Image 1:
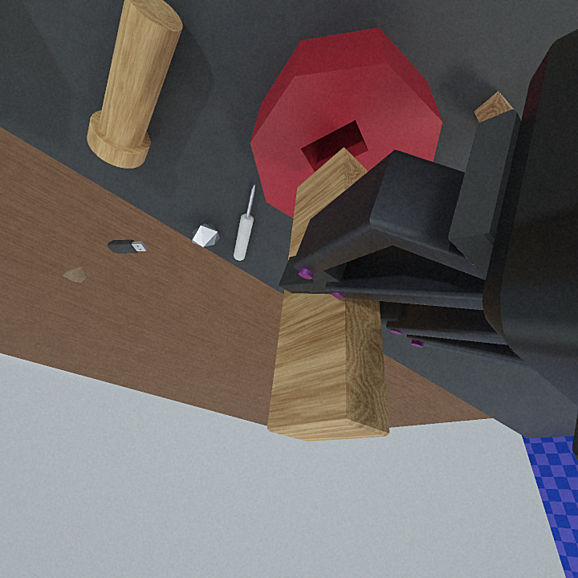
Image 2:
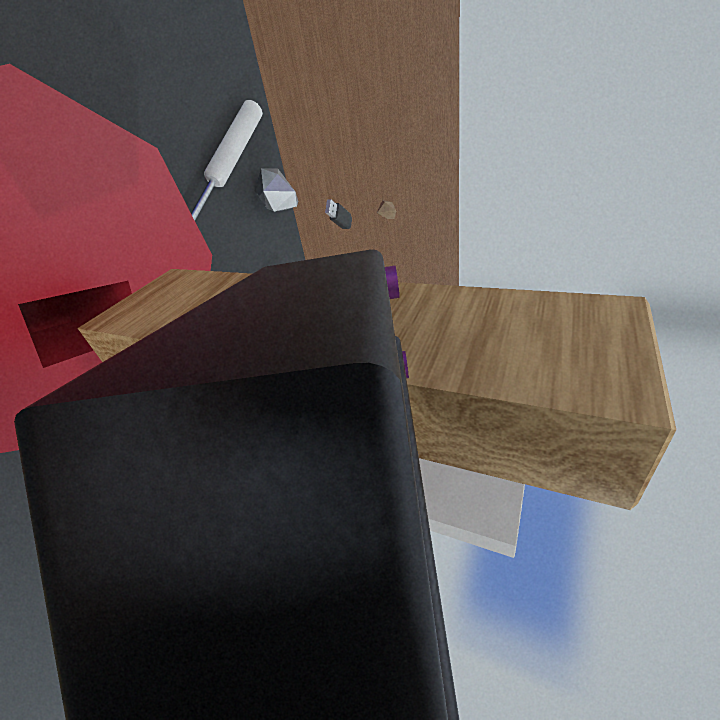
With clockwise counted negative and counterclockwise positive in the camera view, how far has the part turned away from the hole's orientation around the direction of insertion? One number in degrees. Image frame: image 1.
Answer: +17°

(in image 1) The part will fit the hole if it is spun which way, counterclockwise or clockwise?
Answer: clockwise

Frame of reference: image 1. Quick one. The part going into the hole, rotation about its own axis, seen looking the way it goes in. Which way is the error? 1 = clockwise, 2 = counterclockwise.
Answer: 2

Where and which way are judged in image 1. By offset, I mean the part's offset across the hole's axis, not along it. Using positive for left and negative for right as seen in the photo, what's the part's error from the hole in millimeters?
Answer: +1 mm

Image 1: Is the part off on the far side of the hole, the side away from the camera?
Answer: Yes

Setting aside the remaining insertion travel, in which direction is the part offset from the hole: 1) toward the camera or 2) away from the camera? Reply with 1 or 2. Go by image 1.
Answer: 2
